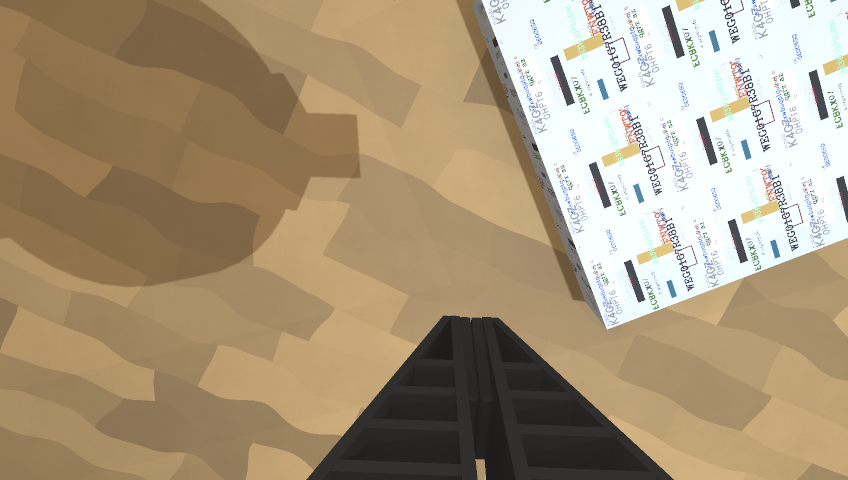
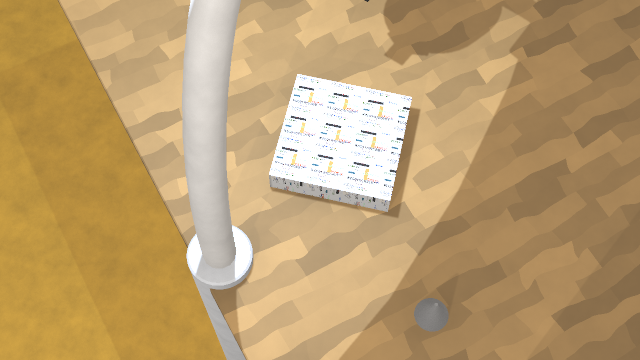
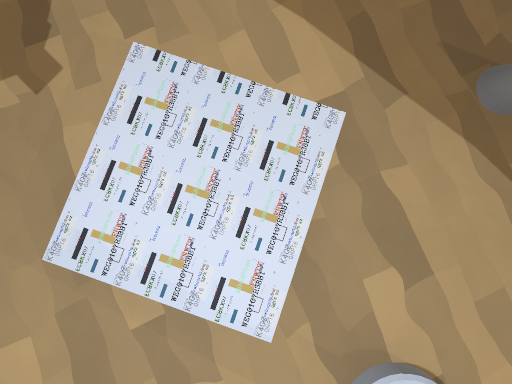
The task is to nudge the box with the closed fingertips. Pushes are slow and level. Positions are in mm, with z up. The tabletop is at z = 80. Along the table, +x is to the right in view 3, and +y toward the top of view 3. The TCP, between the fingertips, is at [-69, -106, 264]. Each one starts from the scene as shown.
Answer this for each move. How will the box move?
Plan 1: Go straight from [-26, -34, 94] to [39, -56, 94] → It slides, and turns clockwise by about 15° (seen from above).
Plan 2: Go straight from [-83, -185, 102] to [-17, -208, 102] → It slides, and turns counterclockwise by about 15° (seen from above).
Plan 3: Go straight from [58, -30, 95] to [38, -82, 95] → It slides, and turns counterclockwise by about 10° (seen from above).
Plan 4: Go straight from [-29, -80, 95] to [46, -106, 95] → It slides, and turns clockwise by about 20° (seen from above).
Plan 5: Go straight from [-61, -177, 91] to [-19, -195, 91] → It slides, and turns counterclockwise by about 15° (seen from above).
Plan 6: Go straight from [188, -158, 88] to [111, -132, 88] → It slides, and turns counterclockwise by about 10° (seen from above).
